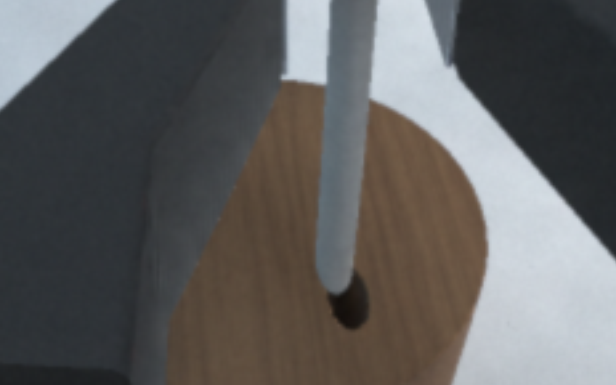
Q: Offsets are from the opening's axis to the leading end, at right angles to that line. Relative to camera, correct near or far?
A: Far
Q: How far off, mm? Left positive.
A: 3.1 mm
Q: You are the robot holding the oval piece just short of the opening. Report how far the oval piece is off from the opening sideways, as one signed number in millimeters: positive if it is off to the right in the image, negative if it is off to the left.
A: -3.1 mm
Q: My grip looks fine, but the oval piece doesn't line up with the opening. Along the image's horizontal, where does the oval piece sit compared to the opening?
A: To the left of it.
